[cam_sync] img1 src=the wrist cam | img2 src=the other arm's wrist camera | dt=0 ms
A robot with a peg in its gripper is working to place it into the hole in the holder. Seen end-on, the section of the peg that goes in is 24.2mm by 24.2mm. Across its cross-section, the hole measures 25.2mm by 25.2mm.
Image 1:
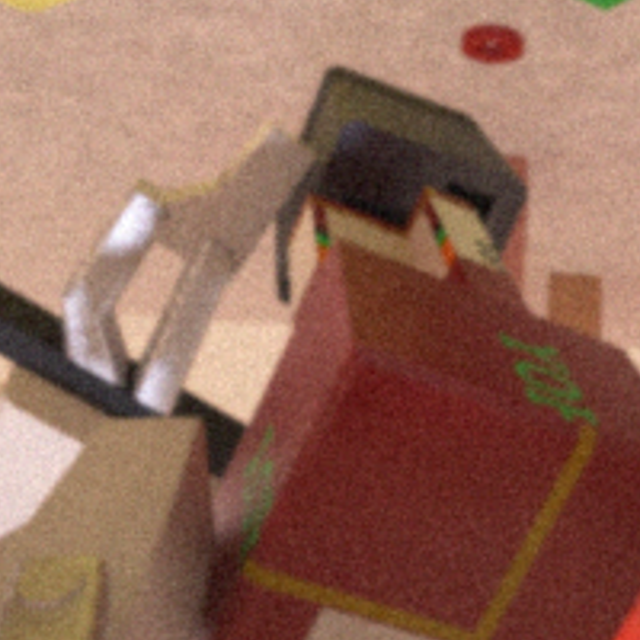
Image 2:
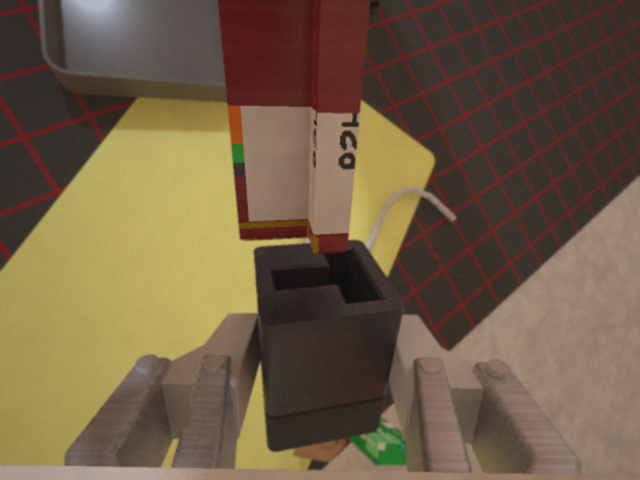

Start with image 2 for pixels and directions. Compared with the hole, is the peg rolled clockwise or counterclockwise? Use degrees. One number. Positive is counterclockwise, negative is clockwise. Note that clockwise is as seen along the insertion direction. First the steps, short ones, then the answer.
Across its tip, its midline runs from (245, 235) to (331, 231)
Matched to the hole, that would run from (245, 236) to (330, 230)
So it's rolled about 2° clockwise
=> -2
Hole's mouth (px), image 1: (402, 242)
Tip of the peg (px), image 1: (368, 240)
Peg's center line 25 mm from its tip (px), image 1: (384, 304)
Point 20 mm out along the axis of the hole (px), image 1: (418, 288)
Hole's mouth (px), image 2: (321, 273)
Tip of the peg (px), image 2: (289, 233)
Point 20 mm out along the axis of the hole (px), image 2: (324, 205)
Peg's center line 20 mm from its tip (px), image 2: (288, 154)
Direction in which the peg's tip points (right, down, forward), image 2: [-0.04, 0.87, 0.48]
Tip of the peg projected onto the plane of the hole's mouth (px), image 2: (289, 272)
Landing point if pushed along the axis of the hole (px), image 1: (362, 216)
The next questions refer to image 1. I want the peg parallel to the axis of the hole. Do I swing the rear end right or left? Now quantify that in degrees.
0°
